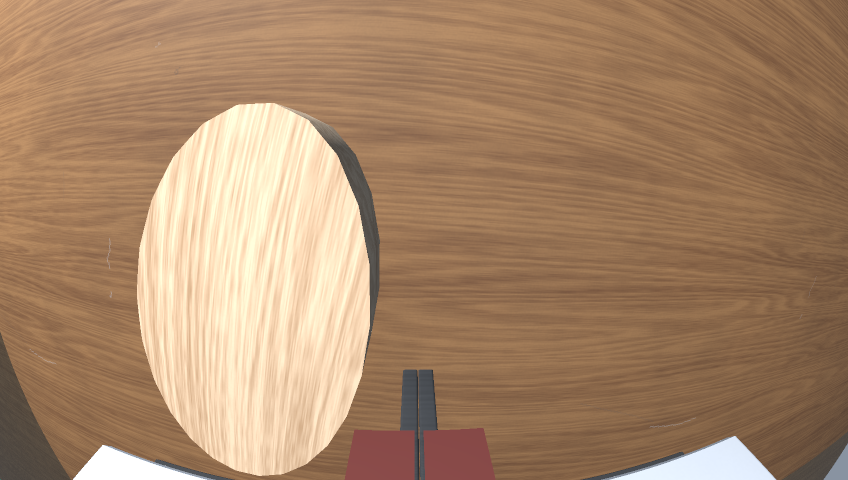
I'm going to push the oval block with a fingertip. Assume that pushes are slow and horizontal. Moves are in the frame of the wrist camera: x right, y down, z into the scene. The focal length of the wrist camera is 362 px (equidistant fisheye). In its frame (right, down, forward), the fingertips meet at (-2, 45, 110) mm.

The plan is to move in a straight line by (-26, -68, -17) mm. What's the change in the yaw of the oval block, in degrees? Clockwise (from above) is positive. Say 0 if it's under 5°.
-13

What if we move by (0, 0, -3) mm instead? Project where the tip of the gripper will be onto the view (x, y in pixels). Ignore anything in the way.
(418, 383)

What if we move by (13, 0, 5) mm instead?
(457, 374)
